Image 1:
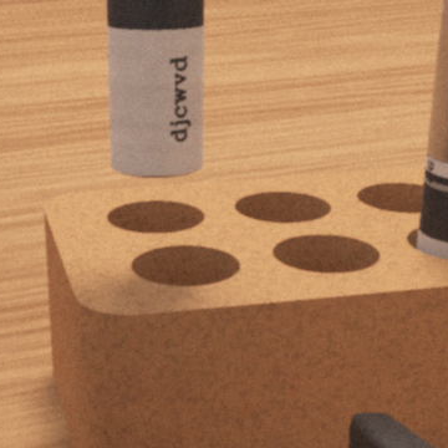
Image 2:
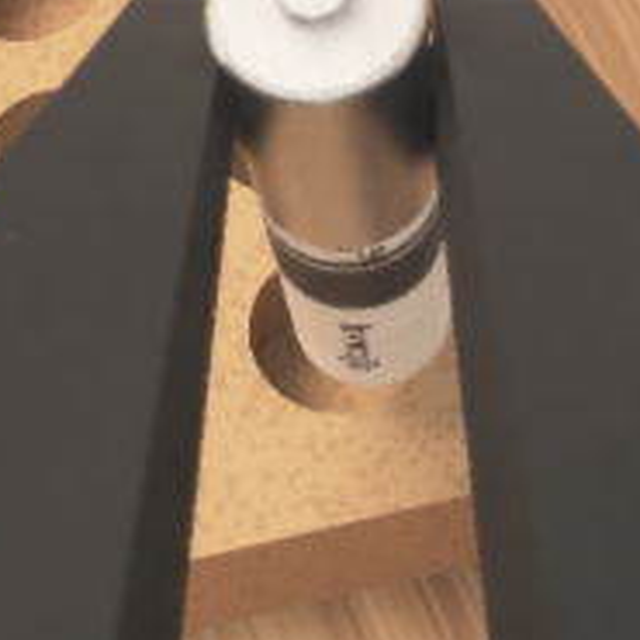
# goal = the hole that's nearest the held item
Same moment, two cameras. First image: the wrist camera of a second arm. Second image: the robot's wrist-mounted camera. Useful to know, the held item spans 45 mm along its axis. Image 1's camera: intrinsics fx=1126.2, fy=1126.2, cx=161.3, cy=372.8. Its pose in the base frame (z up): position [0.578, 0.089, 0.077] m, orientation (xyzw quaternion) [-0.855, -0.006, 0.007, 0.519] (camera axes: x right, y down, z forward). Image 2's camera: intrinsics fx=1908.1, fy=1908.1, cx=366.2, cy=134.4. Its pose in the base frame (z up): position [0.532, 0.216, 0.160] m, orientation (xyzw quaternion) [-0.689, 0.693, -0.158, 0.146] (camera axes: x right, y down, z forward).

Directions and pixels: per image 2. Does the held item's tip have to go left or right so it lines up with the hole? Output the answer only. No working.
Left

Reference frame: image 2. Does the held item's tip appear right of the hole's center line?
Yes

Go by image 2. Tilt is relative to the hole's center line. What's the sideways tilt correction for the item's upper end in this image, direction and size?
Right, 4°

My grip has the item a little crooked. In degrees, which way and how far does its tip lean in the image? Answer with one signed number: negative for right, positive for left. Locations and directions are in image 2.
-4°

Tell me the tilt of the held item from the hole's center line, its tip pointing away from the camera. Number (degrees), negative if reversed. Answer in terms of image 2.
0

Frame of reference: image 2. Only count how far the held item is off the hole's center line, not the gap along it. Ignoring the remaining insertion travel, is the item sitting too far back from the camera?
No.

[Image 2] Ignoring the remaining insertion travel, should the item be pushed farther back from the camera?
Yes.
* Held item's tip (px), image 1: (156, 168)
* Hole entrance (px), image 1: (185, 264)
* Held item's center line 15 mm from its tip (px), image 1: (155, 31)
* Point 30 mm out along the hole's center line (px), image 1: (186, 6)
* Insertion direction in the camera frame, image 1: [0.01, 0.89, 0.46]
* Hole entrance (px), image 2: (337, 328)
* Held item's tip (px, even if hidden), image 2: (372, 313)
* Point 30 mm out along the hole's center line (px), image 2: (337, 164)
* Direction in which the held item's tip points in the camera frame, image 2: [0.06, 0.42, 0.91]
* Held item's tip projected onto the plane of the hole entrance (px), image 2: (369, 371)
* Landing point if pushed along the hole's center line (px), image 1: (157, 272)

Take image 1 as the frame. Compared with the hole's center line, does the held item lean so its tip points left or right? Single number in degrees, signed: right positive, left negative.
0
